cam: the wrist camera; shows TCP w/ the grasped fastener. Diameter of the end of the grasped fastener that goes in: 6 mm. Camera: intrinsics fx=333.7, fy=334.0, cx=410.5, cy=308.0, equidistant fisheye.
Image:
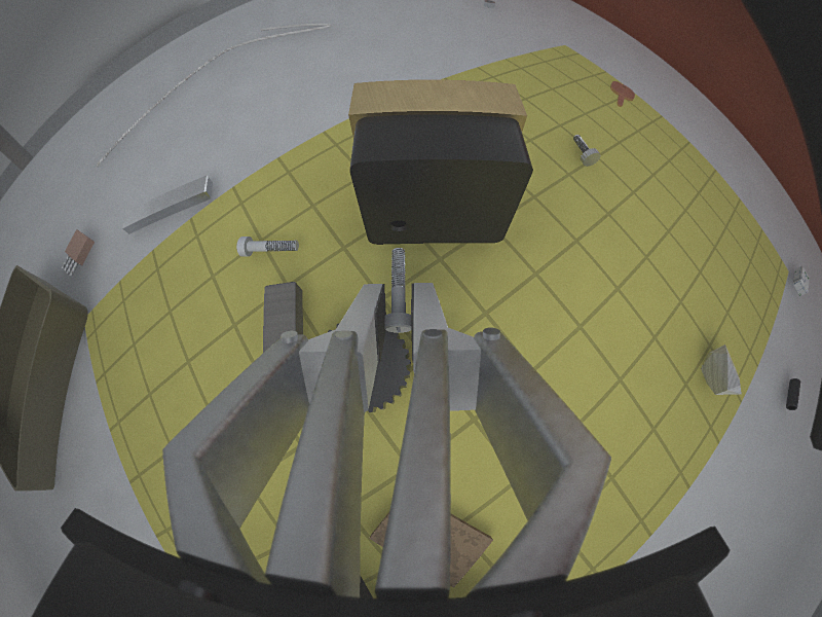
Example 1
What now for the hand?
It's lined up and straight, so guide it straight in.

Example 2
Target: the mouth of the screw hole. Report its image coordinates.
(398, 225)

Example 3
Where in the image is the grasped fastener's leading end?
(398, 250)

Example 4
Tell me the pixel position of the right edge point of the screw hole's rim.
(405, 225)

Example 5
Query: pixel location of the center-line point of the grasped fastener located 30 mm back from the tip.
(398, 316)

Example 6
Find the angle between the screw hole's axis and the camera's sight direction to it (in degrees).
58°

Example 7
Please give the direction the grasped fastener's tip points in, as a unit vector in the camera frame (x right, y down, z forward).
[-0.01, -0.95, 0.31]

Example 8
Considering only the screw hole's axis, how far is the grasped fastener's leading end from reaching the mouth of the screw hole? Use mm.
12.9 mm

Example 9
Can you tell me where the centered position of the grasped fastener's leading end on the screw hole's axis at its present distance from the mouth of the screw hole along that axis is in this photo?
(398, 250)

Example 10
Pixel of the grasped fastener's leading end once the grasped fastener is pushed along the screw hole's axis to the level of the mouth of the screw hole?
(398, 226)

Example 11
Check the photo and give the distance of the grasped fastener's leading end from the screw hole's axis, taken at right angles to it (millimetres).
0.2 mm
